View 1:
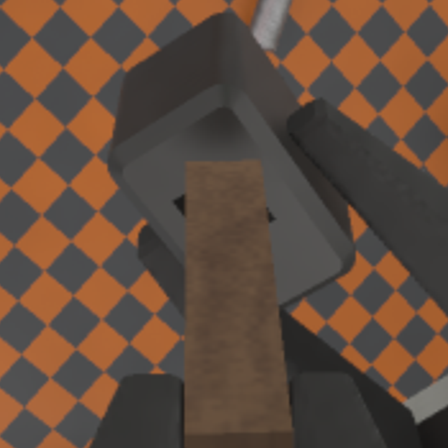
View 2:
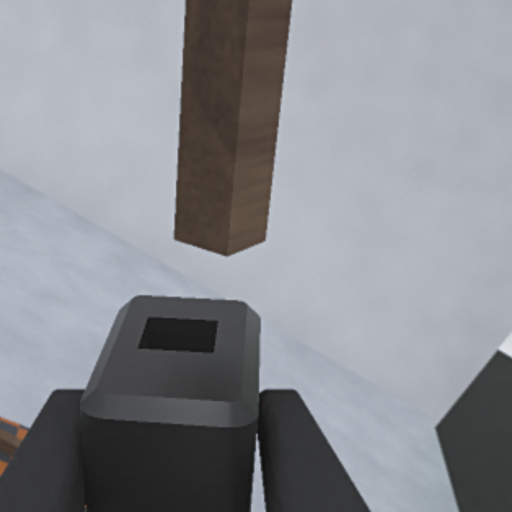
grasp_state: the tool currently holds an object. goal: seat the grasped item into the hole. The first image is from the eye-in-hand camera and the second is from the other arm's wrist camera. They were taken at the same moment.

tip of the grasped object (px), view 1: (224, 194)
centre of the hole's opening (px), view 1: (224, 210)
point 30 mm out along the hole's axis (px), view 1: (223, 336)
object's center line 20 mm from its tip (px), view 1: (228, 277)
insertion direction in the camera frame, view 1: [-0.02, -0.58, 0.82]
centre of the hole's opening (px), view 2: (179, 334)
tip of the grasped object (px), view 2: (219, 240)
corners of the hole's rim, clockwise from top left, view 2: (148, 316), (218, 320), (213, 353), (137, 348)
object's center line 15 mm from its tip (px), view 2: (228, 129)
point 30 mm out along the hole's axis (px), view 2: (183, 108)
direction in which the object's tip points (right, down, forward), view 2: [-0.05, 0.87, 0.48]
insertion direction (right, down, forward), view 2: [-0.01, 0.88, 0.48]
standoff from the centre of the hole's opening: 11.4 mm
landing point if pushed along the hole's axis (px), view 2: (216, 315)
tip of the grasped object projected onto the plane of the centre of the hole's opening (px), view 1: (224, 153)
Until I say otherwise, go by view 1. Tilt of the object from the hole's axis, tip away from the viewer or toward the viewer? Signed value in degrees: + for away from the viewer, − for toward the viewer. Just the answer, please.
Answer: +1.3
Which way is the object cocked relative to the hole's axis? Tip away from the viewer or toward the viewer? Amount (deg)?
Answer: away, 1.3°
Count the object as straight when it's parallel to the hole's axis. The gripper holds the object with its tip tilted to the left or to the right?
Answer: The tip is tilted to the left.
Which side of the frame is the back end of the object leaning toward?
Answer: Right
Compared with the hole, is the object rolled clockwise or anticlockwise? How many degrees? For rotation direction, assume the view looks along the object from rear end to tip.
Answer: clockwise, 33.4°
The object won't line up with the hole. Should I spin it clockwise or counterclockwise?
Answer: Spin it 33.4° counterclockwise.
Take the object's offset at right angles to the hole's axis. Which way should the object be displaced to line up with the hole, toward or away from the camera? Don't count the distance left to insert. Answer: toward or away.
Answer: away
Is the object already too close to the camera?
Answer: Yes
